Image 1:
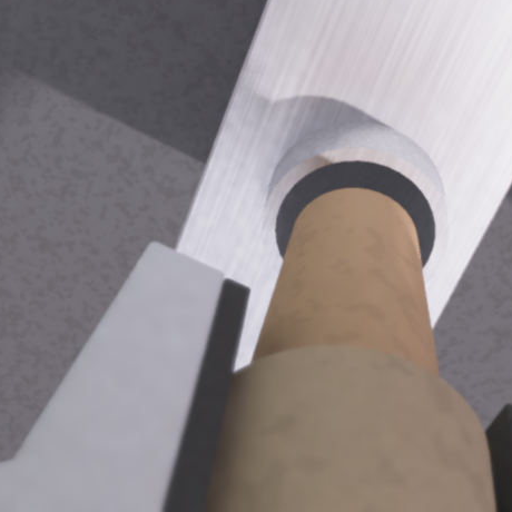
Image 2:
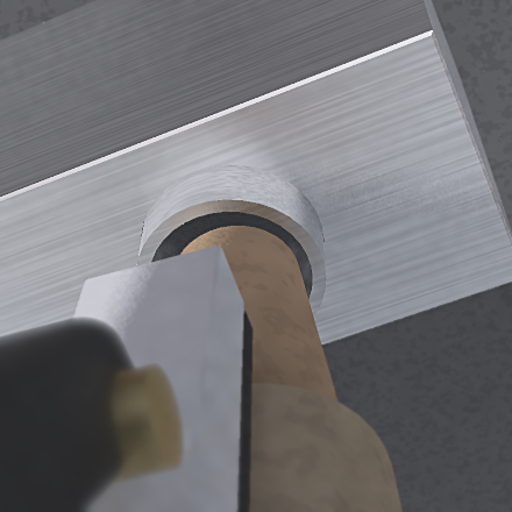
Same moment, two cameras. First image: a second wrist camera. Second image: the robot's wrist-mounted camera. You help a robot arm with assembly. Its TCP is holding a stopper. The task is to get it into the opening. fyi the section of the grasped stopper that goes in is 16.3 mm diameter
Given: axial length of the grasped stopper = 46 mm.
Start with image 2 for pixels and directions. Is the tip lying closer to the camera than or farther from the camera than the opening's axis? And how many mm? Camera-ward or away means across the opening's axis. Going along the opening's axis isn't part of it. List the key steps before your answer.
Image 2: tip at (236, 280), opening at (231, 280)
Image 1: tip at (354, 242), opening at (355, 233)
Let g be the gap along the axis, d the offset away from image 2's camera, and s the offset to the right in image 2
s ≈ 0.6 mm
In image 2 it looks -0.1 mm out along the axis: 0.58 g + 0.81 d = -0.1
In image 1 it looks 0.9 mm out along the axis: 0.49 g - 0.64 d + 0.59 s = 0.9
Solving: g = 0.5 mm, d = -0.5 mm
=> closer, 0.5 mm
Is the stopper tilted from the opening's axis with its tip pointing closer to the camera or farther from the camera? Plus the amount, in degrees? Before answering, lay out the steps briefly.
Tip at (236, 280)
30 mm back along its center line: (251, 491)
If it were straight, that would be at (227, 498)
The difference has a component of 7.0 px closer to the camera
At about 8.95 px/mm, that's 7.0 / 8.95 = 0.8 mm
Its tail end leans asin(0.8 / 30) = 2° that way, so its tip points farther from the camera
=> farther, 2 degrees
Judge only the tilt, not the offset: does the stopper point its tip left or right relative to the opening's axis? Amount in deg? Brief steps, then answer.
Tip at (236, 280)
30 mm back along its center line: (251, 491)
If it were straight, that would be at (227, 498)
The difference has a component of 23.5 px right
At about 12.49 px/mm, that's 23.5 / 12.49 = 1.9 mm
Its tail end leans asin(1.9 / 30) = 4° that way, so its tip points left
=> left, 4 degrees
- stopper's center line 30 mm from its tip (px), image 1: (337, 459)
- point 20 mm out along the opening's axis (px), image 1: (352, 348)
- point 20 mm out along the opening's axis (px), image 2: (224, 412)
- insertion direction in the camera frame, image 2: [0.00, -0.52, 0.85]
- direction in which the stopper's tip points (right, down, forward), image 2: [-0.06, -0.50, 0.86]
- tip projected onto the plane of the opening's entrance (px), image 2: (236, 276)
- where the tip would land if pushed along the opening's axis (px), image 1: (354, 239)
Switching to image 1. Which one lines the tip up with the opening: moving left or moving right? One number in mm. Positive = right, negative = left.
+0.1
